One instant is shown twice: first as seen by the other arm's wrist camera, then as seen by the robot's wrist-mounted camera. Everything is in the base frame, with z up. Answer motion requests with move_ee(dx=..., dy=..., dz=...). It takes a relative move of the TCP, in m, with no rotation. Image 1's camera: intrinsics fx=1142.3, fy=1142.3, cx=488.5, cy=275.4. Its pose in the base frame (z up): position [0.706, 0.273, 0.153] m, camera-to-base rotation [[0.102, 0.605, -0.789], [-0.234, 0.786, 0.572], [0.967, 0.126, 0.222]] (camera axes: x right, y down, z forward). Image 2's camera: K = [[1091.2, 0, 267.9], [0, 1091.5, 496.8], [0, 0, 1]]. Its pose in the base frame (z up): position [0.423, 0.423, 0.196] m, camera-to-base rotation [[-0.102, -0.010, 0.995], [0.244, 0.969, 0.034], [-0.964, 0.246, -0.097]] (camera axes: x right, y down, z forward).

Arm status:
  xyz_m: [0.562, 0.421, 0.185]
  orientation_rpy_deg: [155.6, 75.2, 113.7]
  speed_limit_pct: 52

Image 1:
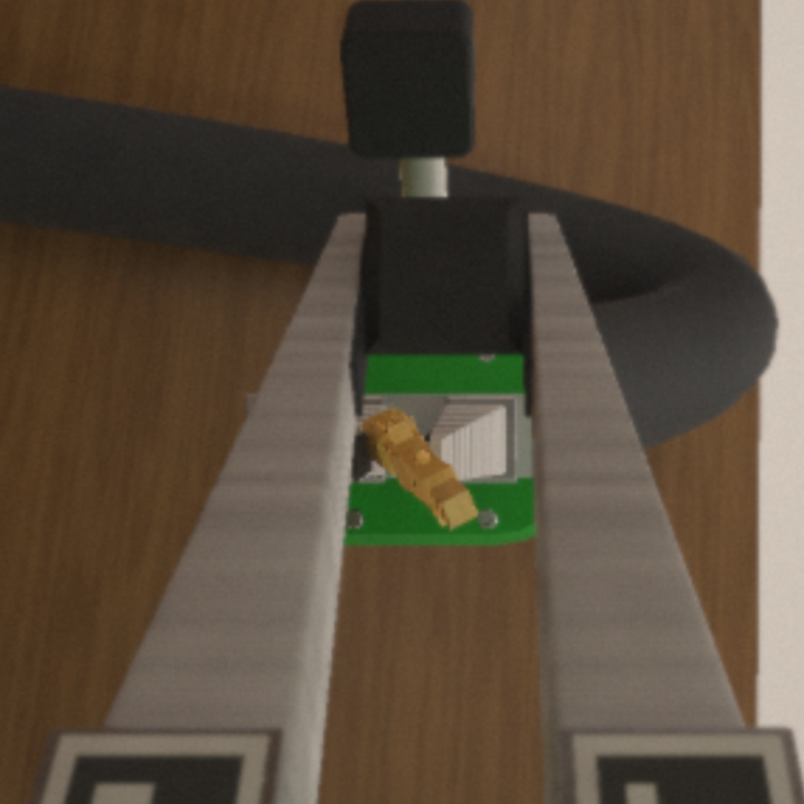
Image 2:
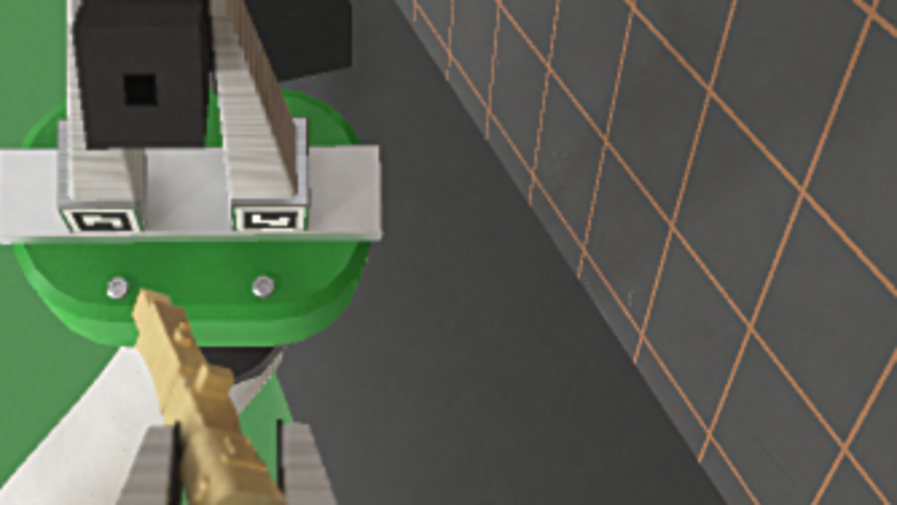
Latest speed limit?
52%

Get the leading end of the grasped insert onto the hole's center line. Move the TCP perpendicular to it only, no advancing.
move_ee(dx=-0.021, dy=-0.023, dz=-0.004)
